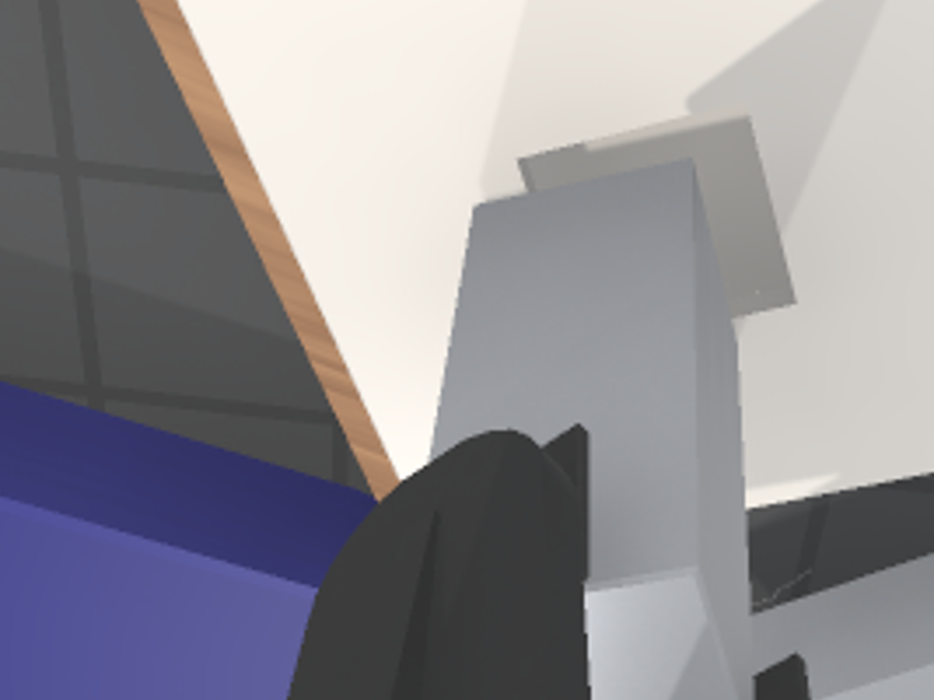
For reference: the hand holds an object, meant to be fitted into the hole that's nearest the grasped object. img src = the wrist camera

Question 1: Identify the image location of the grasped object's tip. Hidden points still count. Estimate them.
(609, 273)

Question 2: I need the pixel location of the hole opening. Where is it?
(660, 233)

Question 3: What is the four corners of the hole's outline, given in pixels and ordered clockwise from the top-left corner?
(515, 159), (745, 100), (797, 304), (584, 351)

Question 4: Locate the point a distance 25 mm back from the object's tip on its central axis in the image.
(601, 415)

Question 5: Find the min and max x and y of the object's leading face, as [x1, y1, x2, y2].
[479, 160, 732, 375]

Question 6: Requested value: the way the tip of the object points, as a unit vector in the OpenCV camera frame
[0.04, -0.67, 0.74]

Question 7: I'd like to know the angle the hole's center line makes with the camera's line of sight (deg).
29

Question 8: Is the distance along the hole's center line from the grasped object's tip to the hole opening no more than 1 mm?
Yes

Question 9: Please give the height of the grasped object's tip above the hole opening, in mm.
0.7

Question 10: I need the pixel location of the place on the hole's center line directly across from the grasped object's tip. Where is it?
(660, 236)

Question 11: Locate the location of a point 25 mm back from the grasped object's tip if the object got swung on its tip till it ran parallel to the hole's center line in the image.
(596, 408)

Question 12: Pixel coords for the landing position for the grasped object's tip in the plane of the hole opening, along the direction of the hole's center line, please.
(609, 269)

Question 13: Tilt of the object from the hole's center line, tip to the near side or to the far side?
Near side

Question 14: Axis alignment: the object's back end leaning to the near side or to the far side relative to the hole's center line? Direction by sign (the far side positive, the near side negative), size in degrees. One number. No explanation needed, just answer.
2

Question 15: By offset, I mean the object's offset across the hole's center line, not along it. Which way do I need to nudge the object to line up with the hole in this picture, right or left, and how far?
Right, 5.0 mm

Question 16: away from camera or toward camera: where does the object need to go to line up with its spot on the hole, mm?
toward camera, 4.8 mm

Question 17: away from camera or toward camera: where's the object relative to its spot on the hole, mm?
away from camera, 4.8 mm

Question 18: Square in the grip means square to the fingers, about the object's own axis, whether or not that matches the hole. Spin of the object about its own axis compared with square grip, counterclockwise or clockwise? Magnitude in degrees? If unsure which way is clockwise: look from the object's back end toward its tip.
23° clockwise

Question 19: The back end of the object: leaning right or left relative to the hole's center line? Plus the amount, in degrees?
1° right

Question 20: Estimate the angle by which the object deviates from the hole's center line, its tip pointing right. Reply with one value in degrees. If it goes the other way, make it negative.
-1

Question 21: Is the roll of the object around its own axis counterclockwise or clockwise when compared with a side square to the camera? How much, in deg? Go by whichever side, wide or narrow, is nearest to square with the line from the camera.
17° counterclockwise
